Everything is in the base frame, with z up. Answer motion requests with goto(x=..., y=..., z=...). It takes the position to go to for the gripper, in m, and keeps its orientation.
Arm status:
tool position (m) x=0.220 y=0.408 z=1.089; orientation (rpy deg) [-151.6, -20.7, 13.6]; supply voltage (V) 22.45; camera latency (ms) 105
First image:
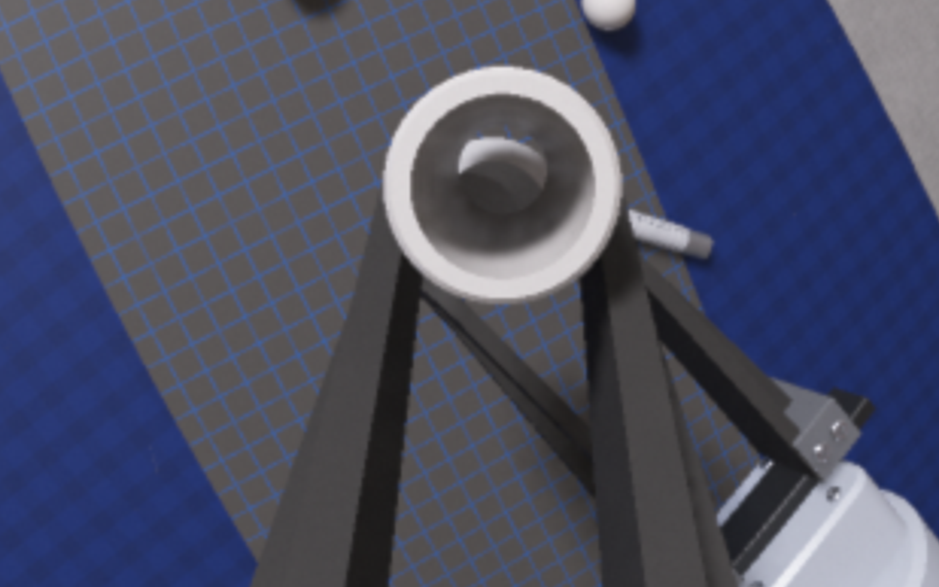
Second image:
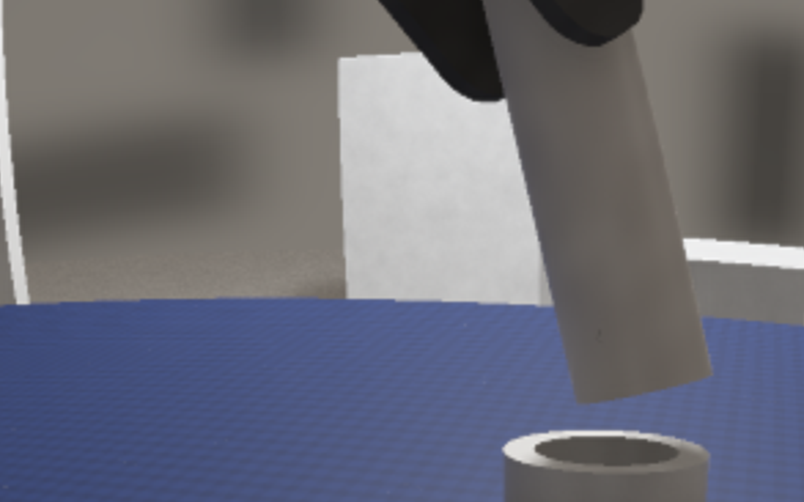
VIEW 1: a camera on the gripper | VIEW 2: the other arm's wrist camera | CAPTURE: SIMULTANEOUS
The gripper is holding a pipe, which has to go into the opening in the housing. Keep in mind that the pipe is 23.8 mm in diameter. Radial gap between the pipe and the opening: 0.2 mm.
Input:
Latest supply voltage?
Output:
22.45 V
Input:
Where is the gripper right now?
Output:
x=0.220 y=0.408 z=1.089
